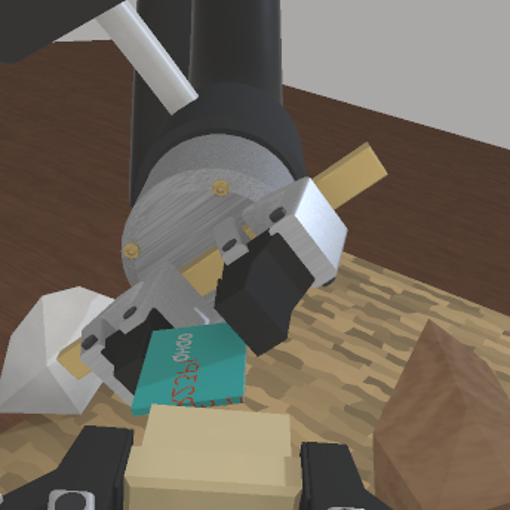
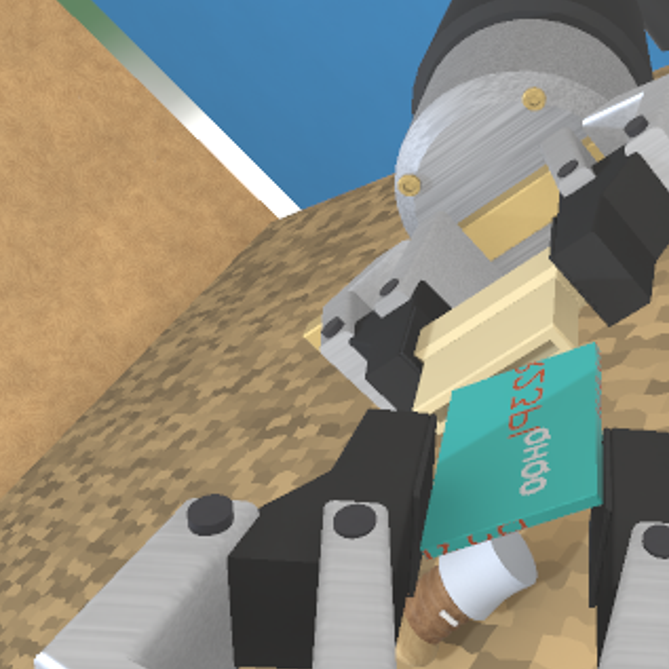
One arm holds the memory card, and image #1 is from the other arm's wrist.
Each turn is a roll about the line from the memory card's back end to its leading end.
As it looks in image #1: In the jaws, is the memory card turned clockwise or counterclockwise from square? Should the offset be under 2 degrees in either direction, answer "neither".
clockwise
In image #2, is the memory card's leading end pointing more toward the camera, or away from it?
away
